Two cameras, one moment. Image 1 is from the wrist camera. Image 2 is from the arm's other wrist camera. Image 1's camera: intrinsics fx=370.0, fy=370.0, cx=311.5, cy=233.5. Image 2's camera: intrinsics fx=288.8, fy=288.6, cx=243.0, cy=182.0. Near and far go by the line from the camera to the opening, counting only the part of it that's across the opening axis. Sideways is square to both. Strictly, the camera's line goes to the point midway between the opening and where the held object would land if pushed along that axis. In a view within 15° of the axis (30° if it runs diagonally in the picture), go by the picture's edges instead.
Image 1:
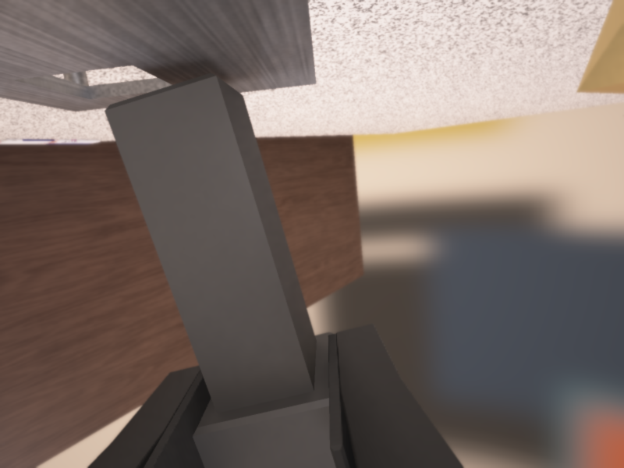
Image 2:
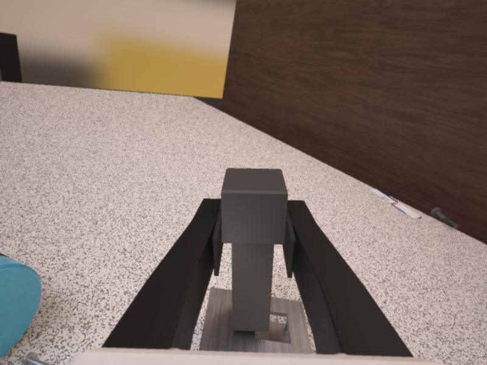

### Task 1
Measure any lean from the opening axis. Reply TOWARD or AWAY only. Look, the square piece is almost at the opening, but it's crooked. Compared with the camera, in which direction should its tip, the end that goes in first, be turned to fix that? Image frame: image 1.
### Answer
TOWARD

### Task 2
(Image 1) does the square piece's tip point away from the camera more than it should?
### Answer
yes

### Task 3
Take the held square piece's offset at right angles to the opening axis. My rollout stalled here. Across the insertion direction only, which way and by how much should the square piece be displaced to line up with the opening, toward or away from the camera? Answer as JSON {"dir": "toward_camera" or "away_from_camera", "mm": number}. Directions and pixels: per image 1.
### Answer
{"dir": "away_from_camera", "mm": 5.6}

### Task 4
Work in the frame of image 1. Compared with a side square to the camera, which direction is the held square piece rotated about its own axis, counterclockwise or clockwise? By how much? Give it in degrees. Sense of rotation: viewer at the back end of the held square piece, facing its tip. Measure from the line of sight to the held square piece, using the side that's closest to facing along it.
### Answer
Counterclockwise, 18°

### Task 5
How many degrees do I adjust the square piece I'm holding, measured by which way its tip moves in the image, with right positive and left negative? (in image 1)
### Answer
9°

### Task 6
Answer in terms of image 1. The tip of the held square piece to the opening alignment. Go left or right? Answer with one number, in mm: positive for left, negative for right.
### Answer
13.2

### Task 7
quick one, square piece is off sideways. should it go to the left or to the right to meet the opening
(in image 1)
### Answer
to the left

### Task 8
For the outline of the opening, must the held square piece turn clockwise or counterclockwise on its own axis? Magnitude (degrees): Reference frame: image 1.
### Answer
0°

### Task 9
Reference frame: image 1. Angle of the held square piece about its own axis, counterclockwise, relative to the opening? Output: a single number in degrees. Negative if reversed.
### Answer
0
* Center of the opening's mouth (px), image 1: [107, 84]
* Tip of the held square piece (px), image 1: [180, 97]
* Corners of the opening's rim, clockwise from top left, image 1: [12, 79], [132, 65], [180, 88], [89, 99]
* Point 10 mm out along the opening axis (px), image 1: [117, 135]
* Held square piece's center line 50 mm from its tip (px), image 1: [254, 319]
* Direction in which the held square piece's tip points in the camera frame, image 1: [-0.27, -0.94, -0.19]
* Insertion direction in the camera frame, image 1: [-0.10, -0.98, -0.20]
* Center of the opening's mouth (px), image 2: [272, 325]
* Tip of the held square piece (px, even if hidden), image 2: [250, 317]
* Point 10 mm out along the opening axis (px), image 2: [275, 313]
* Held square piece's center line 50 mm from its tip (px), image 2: [252, 250]
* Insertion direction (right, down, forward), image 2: [-0.18, 0.90, 0.40]
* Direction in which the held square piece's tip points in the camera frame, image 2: [-0.01, 0.92, 0.40]
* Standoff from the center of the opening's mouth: 3.9 mm
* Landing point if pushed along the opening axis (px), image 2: [249, 321]
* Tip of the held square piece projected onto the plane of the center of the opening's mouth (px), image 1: [177, 76]
